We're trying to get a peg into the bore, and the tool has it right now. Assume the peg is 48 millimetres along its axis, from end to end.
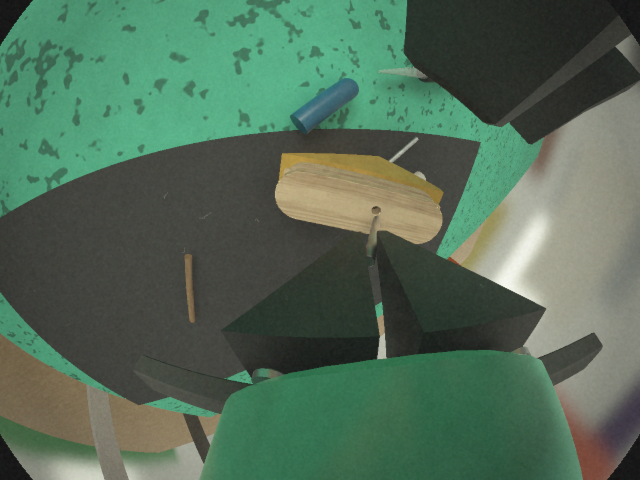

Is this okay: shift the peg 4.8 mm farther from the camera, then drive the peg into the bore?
No. That move goes the wrong way. Swing the peg's rear end 7 degrees right and 14 degrees farther from the camera, pivoting on its tip. Move the peg 4.8 mm closer to the camera. Then push it straight in.
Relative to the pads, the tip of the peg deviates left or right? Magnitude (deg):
Right, 10 degrees
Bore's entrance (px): (375, 210)
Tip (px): (377, 219)
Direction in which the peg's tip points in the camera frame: [0.28, -0.38, 0.88]
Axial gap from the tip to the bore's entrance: 0.7 mm
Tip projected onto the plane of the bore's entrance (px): (377, 218)
